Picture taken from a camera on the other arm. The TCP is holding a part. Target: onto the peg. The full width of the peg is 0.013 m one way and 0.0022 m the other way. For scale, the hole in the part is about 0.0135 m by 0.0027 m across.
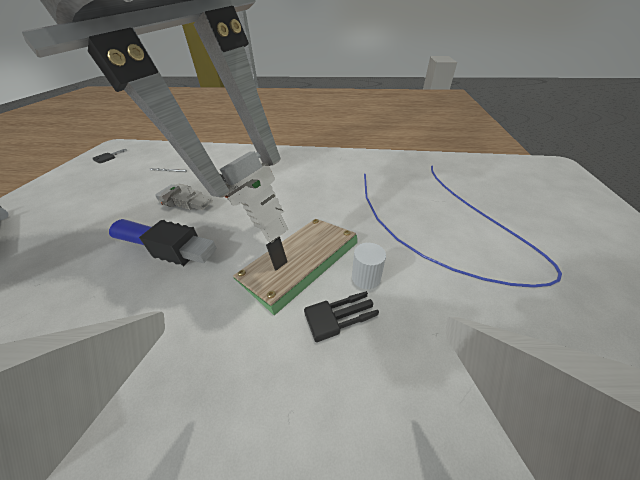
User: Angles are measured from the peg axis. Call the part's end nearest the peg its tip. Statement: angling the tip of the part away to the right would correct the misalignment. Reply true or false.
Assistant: false

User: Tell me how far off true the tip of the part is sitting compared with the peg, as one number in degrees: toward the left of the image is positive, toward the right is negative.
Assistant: -9.7°

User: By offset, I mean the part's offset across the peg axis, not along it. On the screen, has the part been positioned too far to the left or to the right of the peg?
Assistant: It has been positioned too far to the right.

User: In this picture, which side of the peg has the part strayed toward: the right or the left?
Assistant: It has strayed toward the right.

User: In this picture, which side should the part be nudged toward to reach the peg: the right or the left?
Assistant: It should be nudged toward the left.

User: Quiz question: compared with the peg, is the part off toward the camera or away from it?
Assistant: Away from it

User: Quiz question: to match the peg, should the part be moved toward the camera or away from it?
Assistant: Toward it
